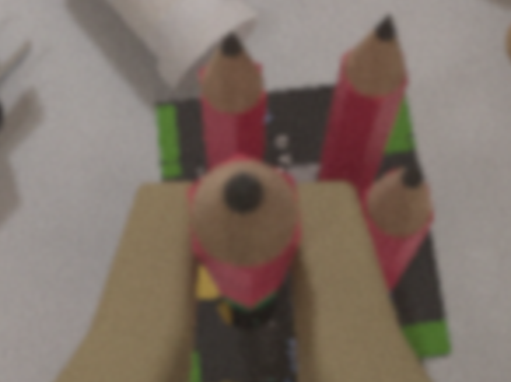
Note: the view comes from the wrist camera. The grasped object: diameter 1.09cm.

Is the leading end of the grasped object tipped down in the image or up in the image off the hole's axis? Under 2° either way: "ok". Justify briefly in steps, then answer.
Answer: Leading end at (247, 278)
50 mm back along its center line: (246, 254)
If it were straight, that would be at (248, 191)
The difference has a component of 60.9 px down in the image
At about 7.56 px/mm, that's 60.9 / 7.56 = 8.1 mm
Its tail end leans asin(8.1 / 50) = 9° that way, so its leading end points up in the image
So: Up
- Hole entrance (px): (247, 301)
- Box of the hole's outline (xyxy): [217, 272, 277, 330]
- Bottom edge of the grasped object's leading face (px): (247, 303)
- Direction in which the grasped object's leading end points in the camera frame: [0.03, 0.35, 0.94]
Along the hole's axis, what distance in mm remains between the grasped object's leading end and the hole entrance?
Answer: Hard to tell from nearly end-on: about 17 to 38 mm. A look from the side would settle it.
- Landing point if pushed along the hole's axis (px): (247, 301)
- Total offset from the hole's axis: 0.1 mm
